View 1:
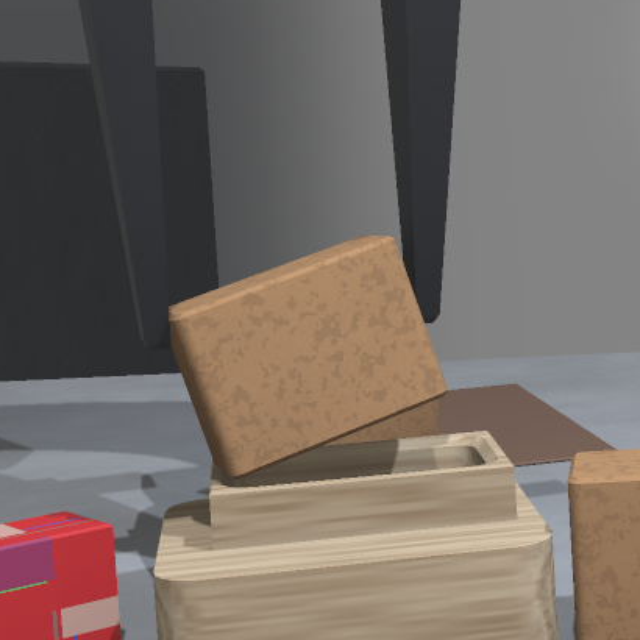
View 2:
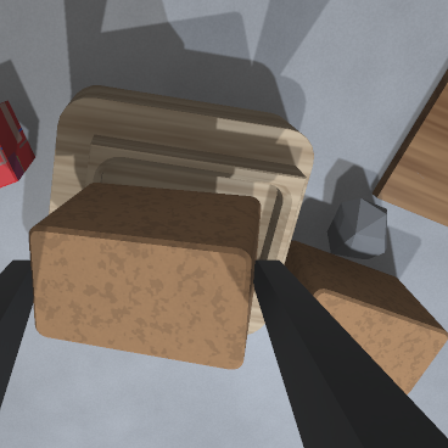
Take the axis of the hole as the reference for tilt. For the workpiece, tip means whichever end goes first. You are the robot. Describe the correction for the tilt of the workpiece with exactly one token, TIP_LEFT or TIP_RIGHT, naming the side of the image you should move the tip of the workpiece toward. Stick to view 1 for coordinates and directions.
TIP_LEFT
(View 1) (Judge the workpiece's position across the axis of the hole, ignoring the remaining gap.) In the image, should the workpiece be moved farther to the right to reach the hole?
Yes
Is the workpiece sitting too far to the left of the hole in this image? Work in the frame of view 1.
Yes
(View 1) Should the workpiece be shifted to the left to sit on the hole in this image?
No
